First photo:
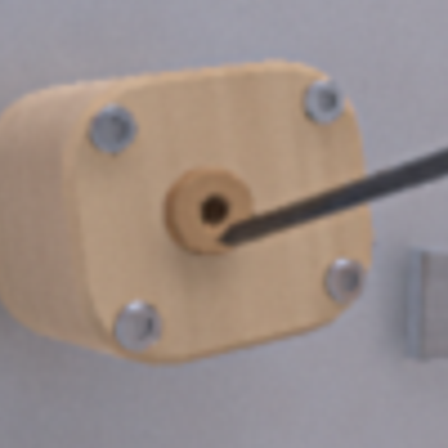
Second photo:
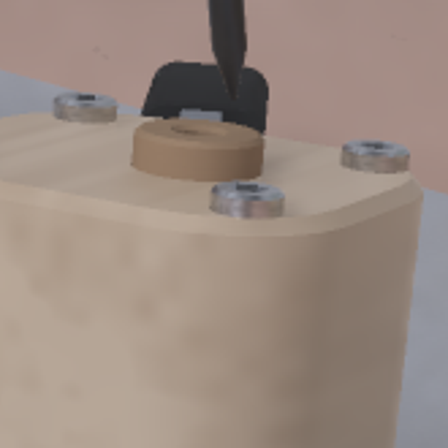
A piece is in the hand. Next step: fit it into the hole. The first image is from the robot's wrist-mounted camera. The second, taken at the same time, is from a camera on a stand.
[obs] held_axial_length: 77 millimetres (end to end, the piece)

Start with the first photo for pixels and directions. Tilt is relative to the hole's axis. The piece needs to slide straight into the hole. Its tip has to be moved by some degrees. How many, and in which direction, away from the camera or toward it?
2 degrees, away from the camera.
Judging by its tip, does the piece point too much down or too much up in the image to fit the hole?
down
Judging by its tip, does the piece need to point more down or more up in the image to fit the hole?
up
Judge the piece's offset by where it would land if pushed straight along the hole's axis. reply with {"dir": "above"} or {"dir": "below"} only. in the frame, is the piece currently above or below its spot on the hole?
{"dir": "below"}
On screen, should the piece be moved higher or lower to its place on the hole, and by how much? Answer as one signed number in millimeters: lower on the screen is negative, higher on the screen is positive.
+3 mm
